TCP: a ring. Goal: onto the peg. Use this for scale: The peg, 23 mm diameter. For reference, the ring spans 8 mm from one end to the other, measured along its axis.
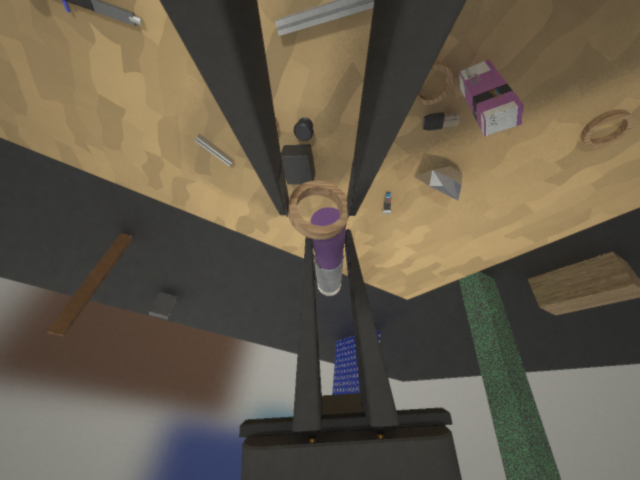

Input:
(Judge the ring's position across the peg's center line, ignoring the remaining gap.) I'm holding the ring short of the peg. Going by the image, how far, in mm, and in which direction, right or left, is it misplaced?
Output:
6.1 mm, left
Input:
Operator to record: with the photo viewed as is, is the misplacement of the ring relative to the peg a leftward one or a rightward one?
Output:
Leftward
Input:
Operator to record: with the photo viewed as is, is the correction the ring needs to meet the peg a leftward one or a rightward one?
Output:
Rightward
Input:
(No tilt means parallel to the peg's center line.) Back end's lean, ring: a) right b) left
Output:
a
